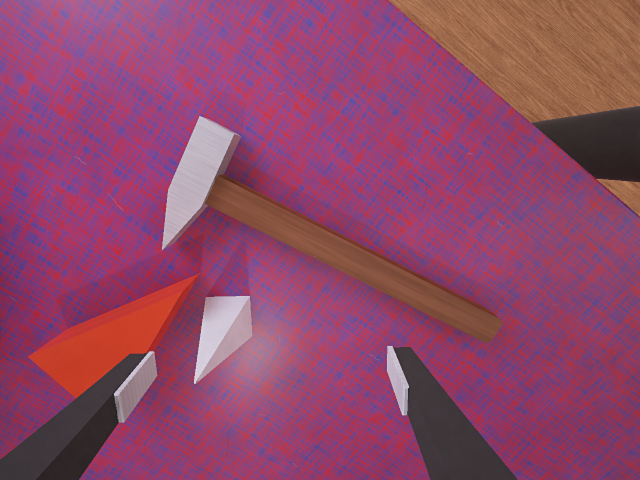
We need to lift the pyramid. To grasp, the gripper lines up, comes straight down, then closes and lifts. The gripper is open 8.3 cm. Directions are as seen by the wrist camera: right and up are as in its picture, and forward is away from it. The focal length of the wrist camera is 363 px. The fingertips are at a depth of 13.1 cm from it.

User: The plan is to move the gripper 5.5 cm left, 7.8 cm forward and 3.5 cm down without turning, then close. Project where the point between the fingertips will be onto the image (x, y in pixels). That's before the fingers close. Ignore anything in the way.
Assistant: (193, 375)

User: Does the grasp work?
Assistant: Yes.
